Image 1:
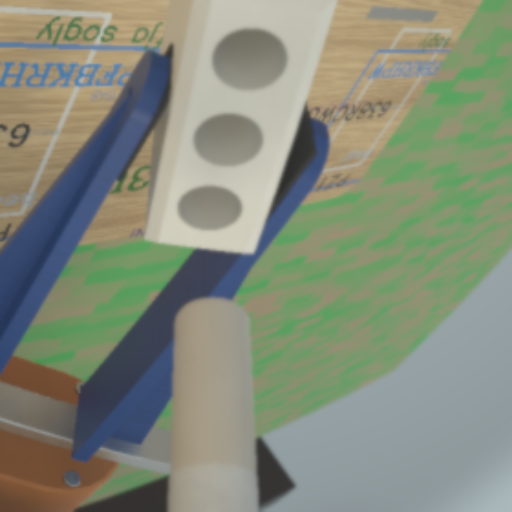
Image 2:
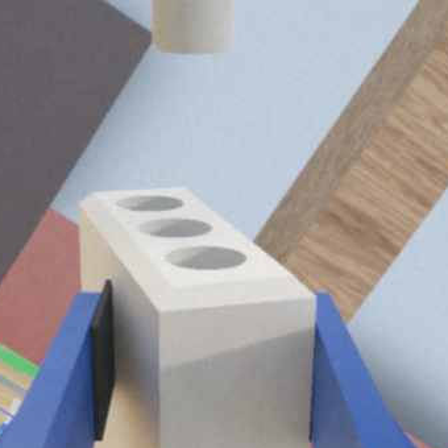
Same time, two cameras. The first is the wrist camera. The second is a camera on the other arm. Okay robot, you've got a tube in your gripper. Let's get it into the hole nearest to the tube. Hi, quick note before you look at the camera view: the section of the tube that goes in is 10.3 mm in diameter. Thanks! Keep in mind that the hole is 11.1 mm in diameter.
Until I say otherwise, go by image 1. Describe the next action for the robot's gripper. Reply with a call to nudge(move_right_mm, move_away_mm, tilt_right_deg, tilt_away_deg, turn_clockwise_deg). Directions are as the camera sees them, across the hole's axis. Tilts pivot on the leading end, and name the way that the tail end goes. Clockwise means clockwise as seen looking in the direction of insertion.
nudge(-0.3, 4.8, 0, -1, 0)
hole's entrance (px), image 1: (209, 208)
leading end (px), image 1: (212, 316)
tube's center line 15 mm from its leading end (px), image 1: (212, 408)
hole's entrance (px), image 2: (205, 257)
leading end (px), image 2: (192, 50)
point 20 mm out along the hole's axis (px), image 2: (207, 105)
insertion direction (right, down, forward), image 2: [-0.01, 0.94, 0.35]
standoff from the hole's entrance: 26 mm
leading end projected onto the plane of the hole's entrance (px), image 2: (191, 248)
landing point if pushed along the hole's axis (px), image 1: (211, 188)
